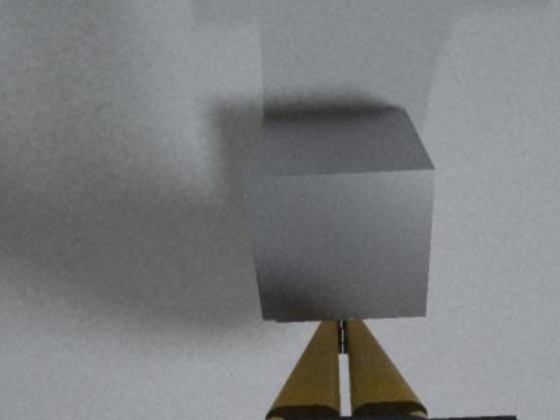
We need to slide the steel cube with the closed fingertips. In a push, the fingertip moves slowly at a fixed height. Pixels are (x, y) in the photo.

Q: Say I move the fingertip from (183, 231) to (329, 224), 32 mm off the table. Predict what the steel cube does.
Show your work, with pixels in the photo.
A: In the photo, it goes mostly right.
The center of mass is at (339, 208). Projected to the push's height, it's at (340, 224).
The push's line passes through the center of mass.
Pushing right, through the center of mass, slides it with almost no turn.
Answer: It slides along with almost no turn.
